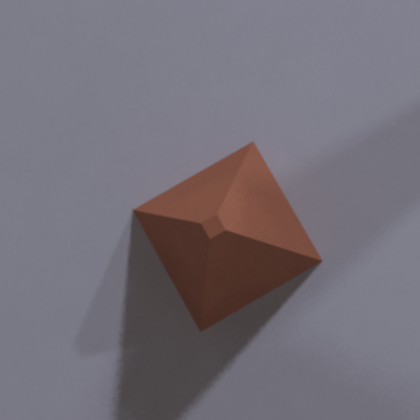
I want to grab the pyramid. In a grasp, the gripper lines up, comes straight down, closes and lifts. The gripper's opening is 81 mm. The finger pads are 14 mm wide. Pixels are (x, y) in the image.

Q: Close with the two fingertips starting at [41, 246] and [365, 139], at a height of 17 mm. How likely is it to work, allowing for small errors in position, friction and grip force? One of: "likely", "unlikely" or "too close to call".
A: too close to call
